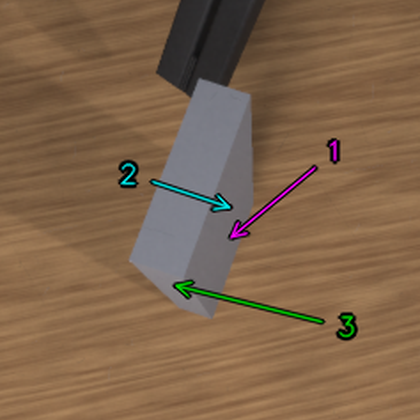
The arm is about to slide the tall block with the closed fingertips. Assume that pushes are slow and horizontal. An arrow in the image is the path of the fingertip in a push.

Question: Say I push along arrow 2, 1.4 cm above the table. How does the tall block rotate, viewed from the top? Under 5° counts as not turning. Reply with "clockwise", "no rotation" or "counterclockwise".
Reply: clockwise
